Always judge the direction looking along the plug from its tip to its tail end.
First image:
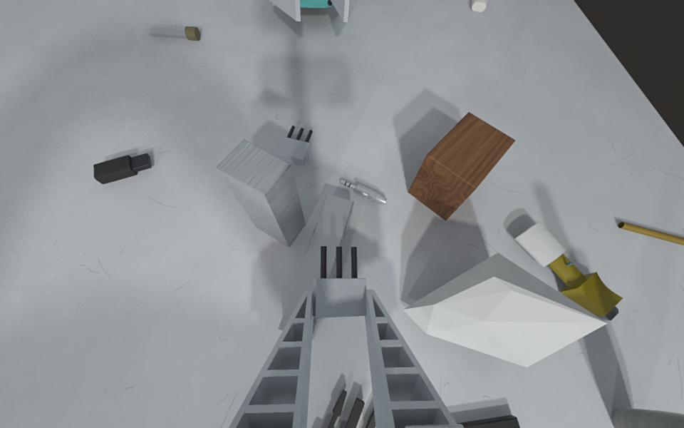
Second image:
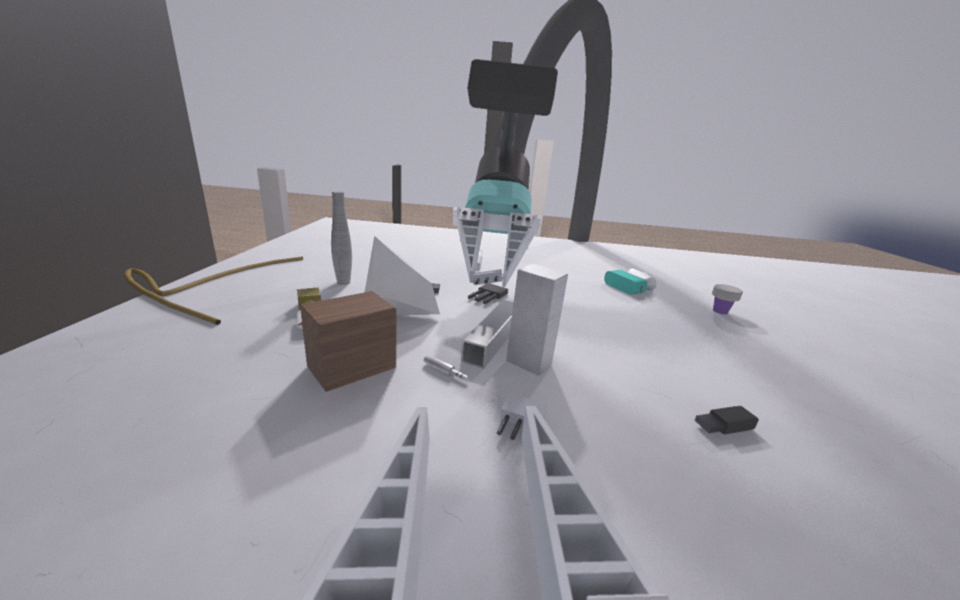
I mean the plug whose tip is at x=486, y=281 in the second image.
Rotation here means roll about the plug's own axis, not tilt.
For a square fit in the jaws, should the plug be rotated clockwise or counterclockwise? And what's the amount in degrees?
Clockwise, 14°
